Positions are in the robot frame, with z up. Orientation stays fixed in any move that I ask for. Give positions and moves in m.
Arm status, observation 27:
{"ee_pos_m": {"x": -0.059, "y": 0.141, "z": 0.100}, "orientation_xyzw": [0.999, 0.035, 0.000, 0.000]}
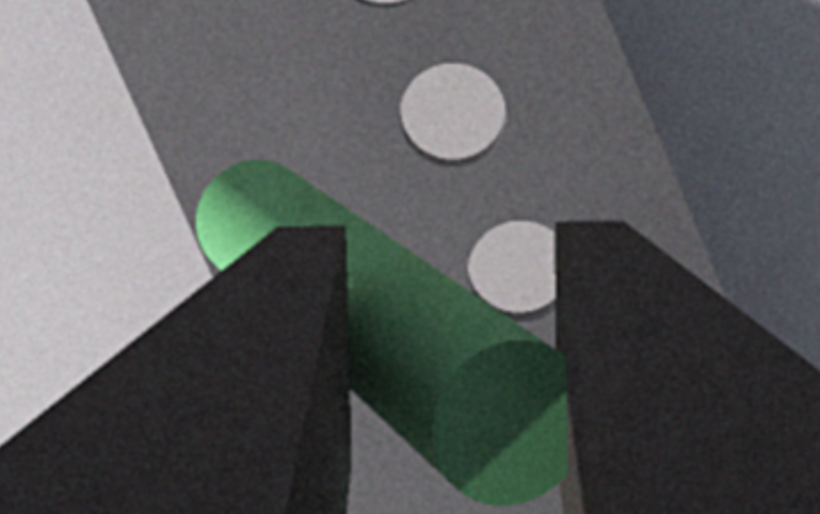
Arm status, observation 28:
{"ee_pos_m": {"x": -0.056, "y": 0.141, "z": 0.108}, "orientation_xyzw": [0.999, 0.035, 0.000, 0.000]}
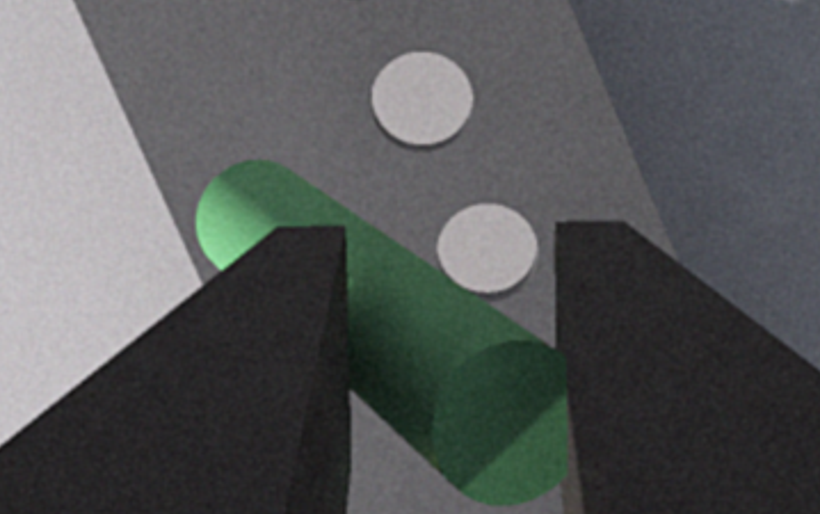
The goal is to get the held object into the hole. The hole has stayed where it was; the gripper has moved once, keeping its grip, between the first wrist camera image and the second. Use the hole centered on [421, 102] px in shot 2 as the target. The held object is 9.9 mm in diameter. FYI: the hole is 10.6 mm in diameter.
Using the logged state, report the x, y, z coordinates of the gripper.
{"x": -0.056, "y": 0.141, "z": 0.108}
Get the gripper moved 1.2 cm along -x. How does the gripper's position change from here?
{"x": -0.012, "y": 0.000, "z": 0.000}
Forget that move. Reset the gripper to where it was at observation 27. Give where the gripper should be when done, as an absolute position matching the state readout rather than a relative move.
{"x": -0.059, "y": 0.141, "z": 0.100}
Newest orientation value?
[0.999, 0.035, 0.000, 0.000]
